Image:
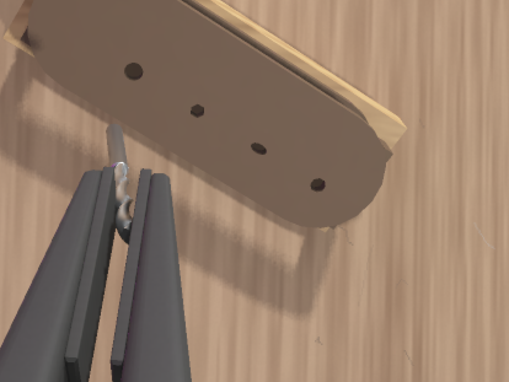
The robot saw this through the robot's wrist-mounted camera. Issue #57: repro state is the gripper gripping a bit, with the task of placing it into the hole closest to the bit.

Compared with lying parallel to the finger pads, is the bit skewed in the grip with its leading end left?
yes
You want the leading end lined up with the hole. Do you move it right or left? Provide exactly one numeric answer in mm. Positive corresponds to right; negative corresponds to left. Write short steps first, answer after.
Leading end at x=114, y=130, hole at x=133, y=71
Gap along the axis ≈ 33.0 mm
Pushed straight in, it lands at x=122, y=85
Its miss has a component of 9.4 px left
Scale that way ≈ 4.18 px/mm
Offset = 9.4 / 4.18 = 2.2 mm
=> 2.2
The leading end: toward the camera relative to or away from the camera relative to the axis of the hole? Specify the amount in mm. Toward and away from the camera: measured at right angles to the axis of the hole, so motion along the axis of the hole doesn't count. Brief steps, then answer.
Leading end at x=114, y=130, hole at x=133, y=71
Gap along the axis ≈ 33.0 mm
Pushed straight in, it lands at x=122, y=85
Its miss has a component of 15.1 px away from the camera
Scale that way ≈ 4.02 px/mm
Offset = 15.1 / 4.02 = 3.8 mm
=> away, 3.8 mm
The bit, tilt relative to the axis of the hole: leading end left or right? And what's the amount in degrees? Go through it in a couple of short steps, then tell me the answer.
Leading end at x=114, y=130
30 mm back along its center line: x=121, y=188
If it were straight, that would be at x=104, y=188
The difference has a component of 17.4 px right
At about 5.8 px/mm, that's 17.4 / 5.8 = 3.0 mm
Its back end leans asin(3.0 / 30) = 6° that way, so its leading end points left
=> left, 6°
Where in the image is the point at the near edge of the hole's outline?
x=135, y=62
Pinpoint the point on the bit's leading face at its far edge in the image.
x=112, y=138
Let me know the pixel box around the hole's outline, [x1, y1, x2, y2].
[124, 62, 142, 80]
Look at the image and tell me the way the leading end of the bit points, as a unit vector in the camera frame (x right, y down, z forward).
[-0.12, -0.38, 0.92]
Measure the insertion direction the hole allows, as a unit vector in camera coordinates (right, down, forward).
[-0.01, -0.38, 0.92]
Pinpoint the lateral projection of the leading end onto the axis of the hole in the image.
x=127, y=115
